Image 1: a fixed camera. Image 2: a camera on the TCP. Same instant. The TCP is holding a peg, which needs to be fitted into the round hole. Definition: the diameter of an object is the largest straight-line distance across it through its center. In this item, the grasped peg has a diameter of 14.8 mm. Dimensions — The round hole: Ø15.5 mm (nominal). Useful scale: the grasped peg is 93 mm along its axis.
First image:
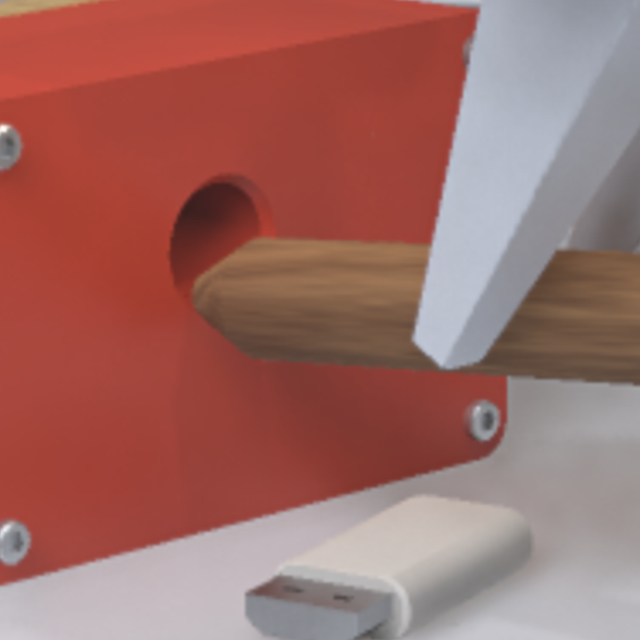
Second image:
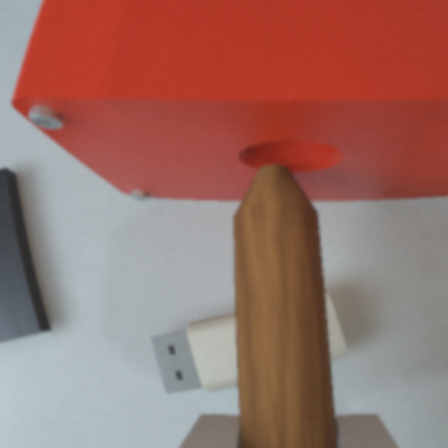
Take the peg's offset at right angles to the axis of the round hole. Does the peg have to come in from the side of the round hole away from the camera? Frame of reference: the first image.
No
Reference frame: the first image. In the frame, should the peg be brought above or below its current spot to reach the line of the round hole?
Above
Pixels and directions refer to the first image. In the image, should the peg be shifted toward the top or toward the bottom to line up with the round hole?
Toward the top
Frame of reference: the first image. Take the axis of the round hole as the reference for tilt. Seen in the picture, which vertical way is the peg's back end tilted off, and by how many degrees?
Up, 7°
